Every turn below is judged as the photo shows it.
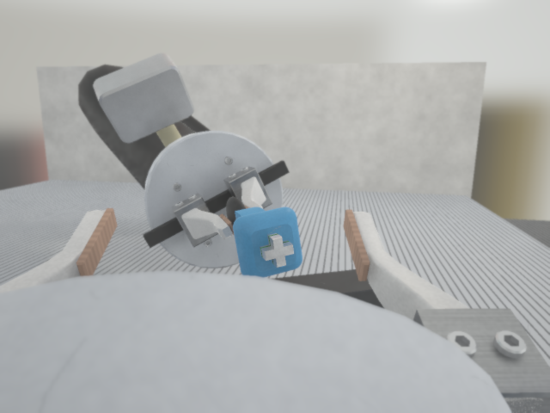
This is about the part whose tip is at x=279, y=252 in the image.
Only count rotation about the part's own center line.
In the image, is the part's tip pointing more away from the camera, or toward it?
Toward
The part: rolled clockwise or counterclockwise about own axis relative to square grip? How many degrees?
17° clockwise
